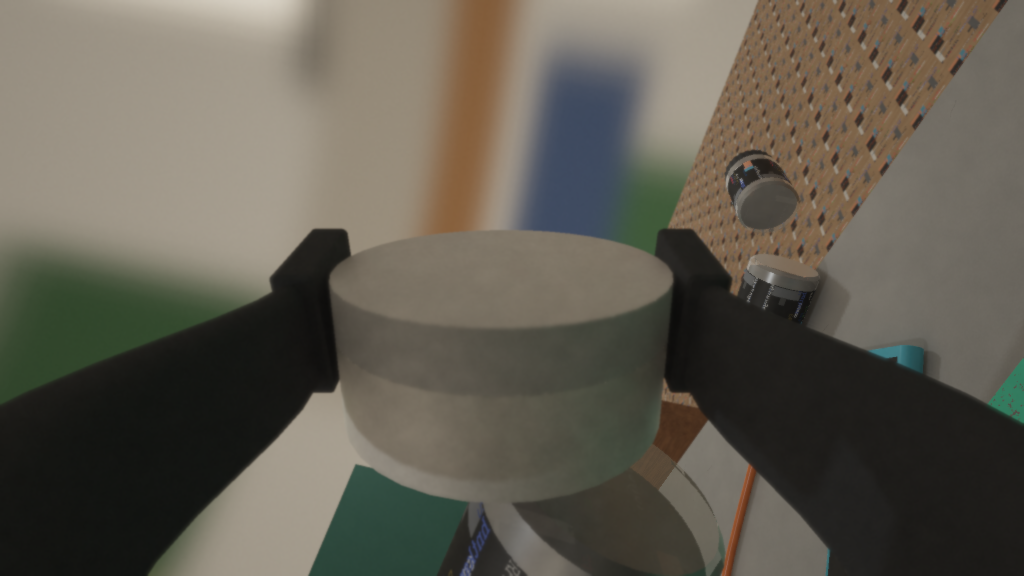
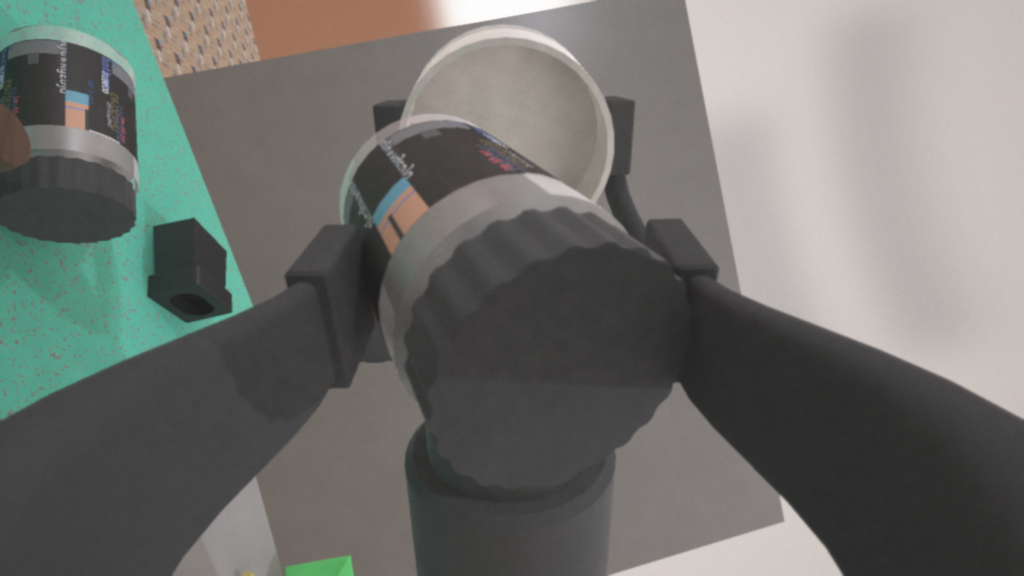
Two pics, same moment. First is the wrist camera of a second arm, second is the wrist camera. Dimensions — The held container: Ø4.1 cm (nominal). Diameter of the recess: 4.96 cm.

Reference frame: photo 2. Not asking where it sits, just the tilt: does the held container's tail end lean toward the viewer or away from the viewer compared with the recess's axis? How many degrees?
toward, 3.9°

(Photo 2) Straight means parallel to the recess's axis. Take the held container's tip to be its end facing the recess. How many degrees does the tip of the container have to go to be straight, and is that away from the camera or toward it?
3.9°, toward the camera

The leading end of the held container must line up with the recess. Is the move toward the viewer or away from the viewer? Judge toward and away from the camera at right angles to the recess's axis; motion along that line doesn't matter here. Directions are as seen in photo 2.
toward

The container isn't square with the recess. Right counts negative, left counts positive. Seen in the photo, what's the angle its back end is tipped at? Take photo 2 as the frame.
-20.3°

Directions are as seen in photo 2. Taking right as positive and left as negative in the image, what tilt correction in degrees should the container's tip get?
20.3°

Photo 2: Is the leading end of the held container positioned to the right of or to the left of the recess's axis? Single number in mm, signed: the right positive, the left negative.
-17.7

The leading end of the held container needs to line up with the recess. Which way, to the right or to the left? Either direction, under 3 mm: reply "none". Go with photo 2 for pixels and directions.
right
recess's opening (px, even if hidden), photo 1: [502, 397]
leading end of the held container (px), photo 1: [613, 477]
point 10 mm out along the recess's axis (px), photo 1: [503, 446]
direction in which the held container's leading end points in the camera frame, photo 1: [0.35, -0.88, -0.32]
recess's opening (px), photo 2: [506, 155]
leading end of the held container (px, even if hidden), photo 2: [429, 202]
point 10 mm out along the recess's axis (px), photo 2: [508, 169]
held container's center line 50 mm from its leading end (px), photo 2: [515, 308]
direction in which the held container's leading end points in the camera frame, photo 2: [-0.39, -0.46, 0.79]
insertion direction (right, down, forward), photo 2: [-0.05, -0.53, 0.85]
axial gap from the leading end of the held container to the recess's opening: 10.9 mm
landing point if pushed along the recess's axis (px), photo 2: [433, 185]
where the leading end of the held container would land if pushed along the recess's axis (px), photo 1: [617, 420]

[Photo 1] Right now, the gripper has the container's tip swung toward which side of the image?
Right
